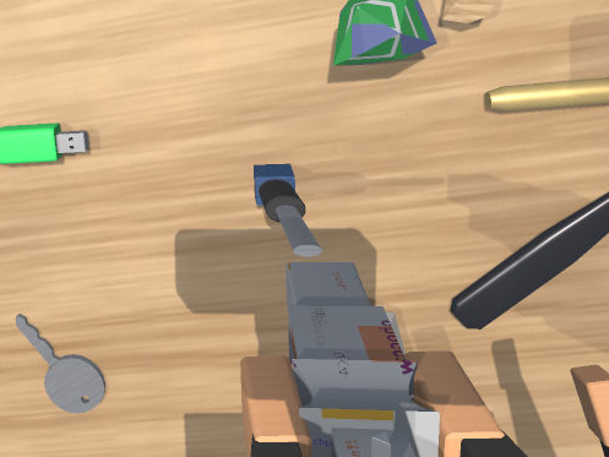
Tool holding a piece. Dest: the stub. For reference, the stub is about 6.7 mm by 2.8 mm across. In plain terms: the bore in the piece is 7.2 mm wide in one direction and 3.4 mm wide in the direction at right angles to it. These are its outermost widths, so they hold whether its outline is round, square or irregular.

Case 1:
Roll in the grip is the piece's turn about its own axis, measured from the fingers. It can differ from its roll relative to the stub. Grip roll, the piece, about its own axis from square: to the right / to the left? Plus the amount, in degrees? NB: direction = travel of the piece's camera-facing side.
0°

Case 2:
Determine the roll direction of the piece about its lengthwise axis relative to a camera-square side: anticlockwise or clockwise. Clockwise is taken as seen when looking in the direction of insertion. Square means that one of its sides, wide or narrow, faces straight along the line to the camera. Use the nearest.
Clockwise

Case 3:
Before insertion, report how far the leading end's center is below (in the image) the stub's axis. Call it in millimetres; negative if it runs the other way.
2

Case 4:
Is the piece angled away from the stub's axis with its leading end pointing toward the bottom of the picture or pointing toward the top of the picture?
Up

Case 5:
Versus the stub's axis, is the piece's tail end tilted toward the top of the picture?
No
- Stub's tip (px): [307, 250]
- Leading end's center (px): [319, 282]
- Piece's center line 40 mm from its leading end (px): [360, 428]
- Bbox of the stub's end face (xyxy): [293, 244, 321, 256]

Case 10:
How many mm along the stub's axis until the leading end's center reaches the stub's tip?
Can't tell exactly from nearly end-on: about 7 to 24 mm. A side view would help.
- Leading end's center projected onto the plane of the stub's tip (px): [308, 259]
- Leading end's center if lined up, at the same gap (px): [319, 272]
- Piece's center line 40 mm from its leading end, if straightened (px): [358, 359]
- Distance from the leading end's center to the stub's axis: 2 mm
